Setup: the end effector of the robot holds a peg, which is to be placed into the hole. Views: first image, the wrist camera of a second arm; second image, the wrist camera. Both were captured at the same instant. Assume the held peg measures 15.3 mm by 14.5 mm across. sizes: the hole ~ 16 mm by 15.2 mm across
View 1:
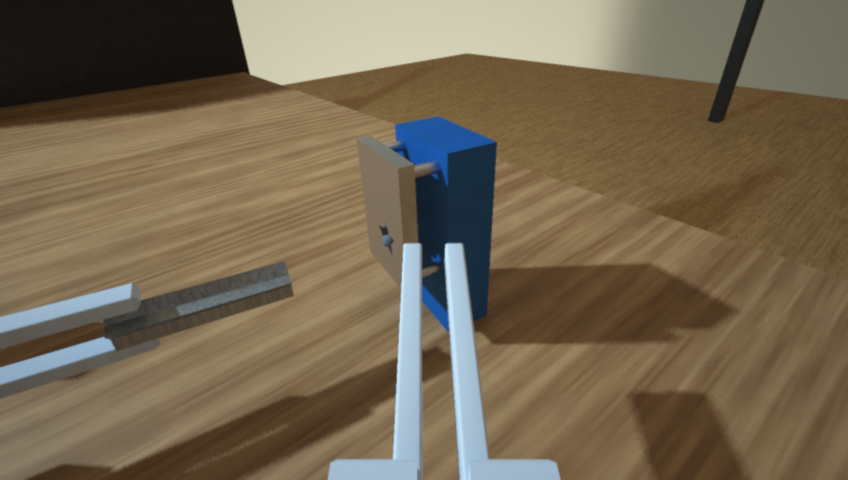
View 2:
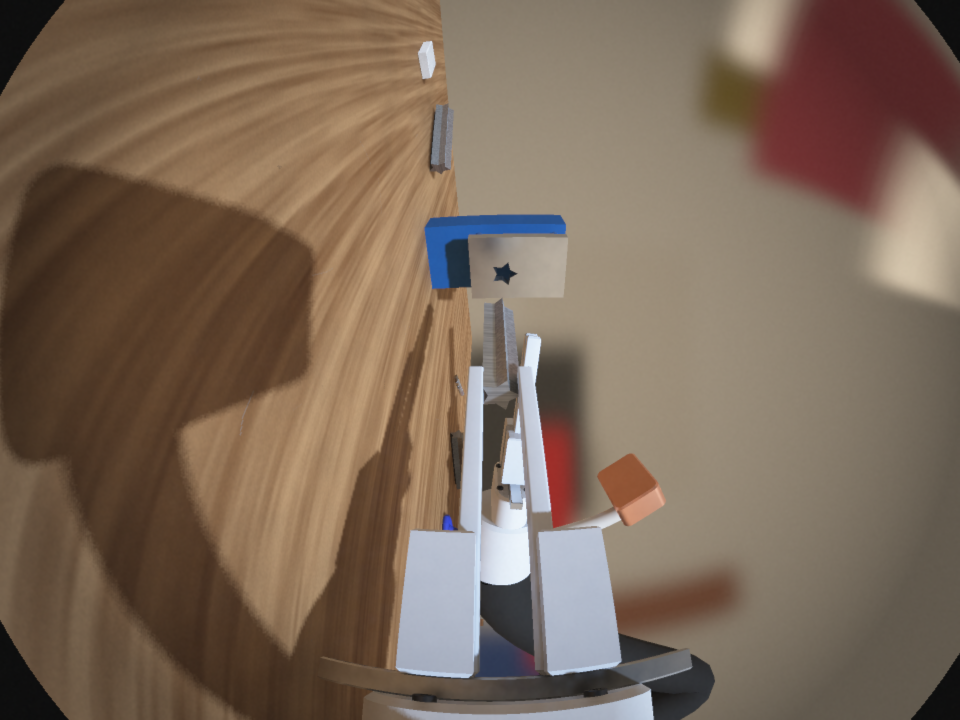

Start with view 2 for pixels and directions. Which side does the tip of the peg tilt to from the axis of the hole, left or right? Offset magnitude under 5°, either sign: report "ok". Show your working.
Tip at (497, 310)
50 mm back along its center line: (499, 376)
If it were straight, that would be at (496, 377)
The difference has a component of 2.8 px right
At about 2.55 px/mm, that's 2.8 / 2.55 = 1.1 mm
Its rear end leans asin(1.1 / 50) = 1° that way, so its tip points left
=> ok
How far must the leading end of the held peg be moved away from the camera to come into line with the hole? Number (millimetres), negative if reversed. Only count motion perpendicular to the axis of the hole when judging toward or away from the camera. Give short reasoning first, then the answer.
View 2: tip at (497, 310), hole at (504, 273)
View 1: tip at (288, 276), hole at (386, 237)
Let g be the gap along the axis, d the offset away from view 2's camera, and s the offset to the right in view 2
s ≈ -4.2 mm
In view 2 it looks 18.5 mm out along the axis: 0.43 g + 0.9 d + 0.02 s = 18.5
In view 1 it looks 42.1 mm out along the axis: 0.95 g - 0.26 d - 0.18 s = 42.1
Solving: g = 43.5 mm, d = -0.1 mm
=> +0.1
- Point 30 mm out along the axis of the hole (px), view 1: (319, 258)
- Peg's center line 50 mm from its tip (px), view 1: (145, 318)
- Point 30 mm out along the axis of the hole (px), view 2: (505, 297)
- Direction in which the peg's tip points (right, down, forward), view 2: [0.00, -0.62, 0.78]
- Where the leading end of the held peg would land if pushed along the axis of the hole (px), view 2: (497, 273)
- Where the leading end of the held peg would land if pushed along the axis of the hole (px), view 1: (387, 245)
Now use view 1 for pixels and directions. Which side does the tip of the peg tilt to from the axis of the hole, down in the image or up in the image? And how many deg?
Down, 1°
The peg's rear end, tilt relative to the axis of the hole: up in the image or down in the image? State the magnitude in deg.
Up, 1°
